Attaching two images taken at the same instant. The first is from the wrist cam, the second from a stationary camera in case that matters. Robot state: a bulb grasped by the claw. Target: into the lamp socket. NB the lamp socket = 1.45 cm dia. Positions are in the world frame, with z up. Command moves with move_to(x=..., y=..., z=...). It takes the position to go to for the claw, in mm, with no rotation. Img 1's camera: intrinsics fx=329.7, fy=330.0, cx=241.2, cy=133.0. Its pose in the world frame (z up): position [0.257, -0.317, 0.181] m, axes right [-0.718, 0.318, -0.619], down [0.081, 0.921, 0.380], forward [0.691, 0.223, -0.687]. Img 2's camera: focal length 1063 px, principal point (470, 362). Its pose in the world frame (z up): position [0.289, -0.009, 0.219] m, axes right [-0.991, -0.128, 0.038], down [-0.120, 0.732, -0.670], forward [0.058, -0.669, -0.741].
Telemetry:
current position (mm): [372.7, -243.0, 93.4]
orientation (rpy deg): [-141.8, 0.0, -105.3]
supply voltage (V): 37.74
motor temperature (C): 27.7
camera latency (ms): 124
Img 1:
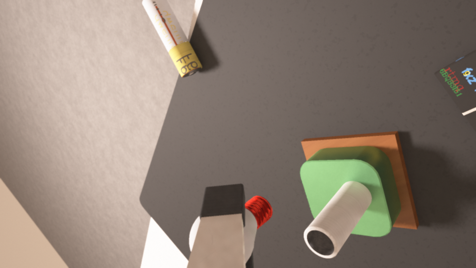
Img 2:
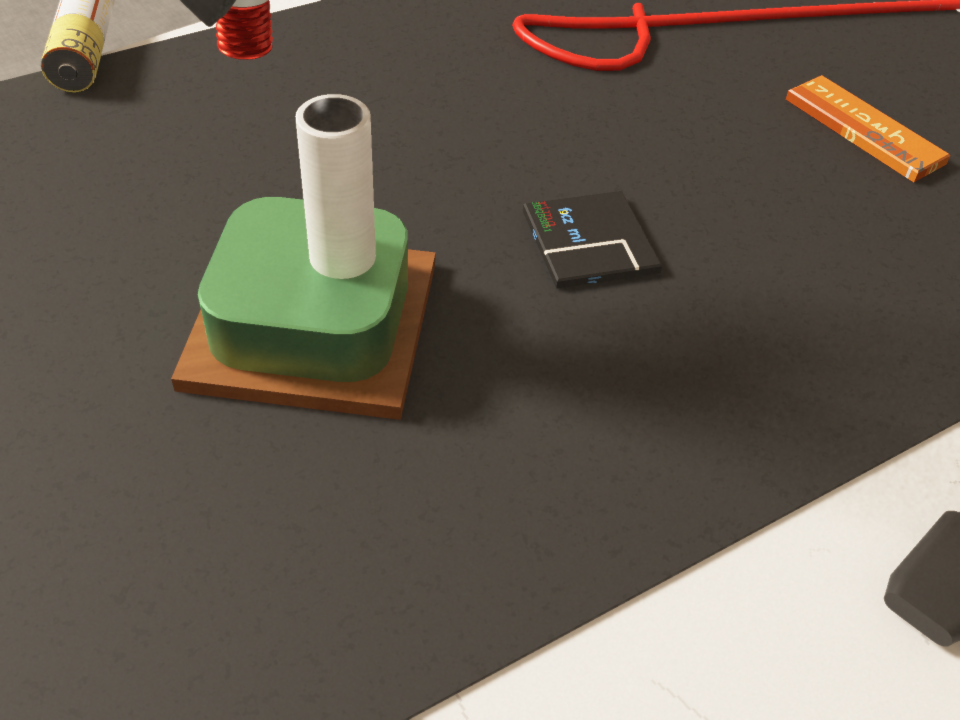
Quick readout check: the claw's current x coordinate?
372.7 mm
